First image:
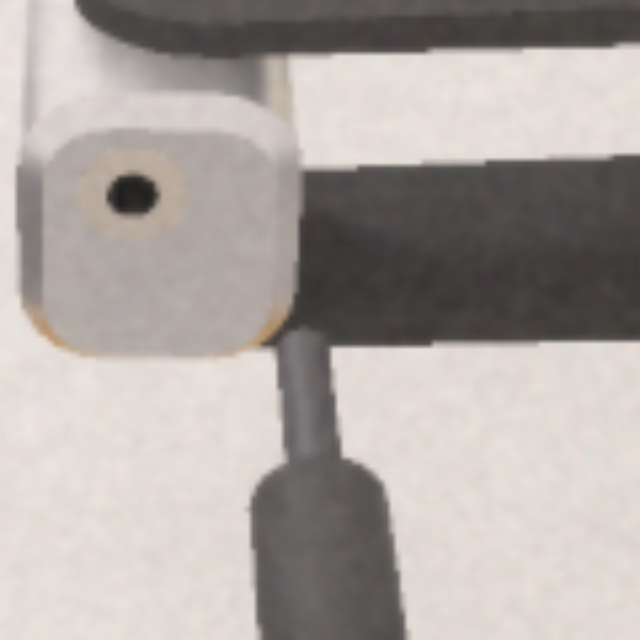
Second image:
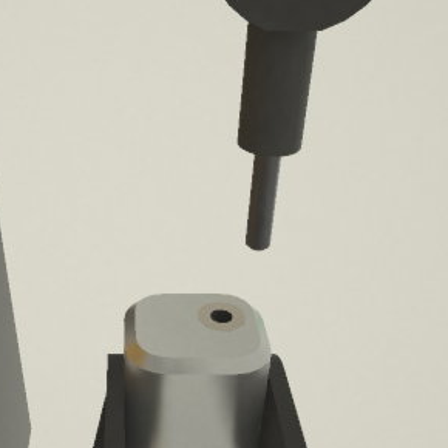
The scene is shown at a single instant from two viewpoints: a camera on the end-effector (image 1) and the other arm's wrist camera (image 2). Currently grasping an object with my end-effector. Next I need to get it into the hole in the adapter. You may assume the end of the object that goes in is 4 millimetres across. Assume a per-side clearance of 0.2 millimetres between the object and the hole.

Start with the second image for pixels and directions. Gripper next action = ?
Shift the object 5.0 mm left and 11.5 mm away from the camera. Then slide it straight in.
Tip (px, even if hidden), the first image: x=301, y=345
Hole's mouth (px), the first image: x=132, y=195
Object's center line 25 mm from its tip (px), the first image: x=326, y=579
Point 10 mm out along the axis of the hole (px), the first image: x=133, y=266
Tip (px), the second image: x=257, y=246
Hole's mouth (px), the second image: x=221, y=316
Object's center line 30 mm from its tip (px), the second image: x=278, y=65
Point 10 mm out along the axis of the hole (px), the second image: x=225, y=273
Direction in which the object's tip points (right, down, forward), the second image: [0.00, 0.87, 0.50]
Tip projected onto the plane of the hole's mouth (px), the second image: x=244, y=358
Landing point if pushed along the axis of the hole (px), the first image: x=283, y=169
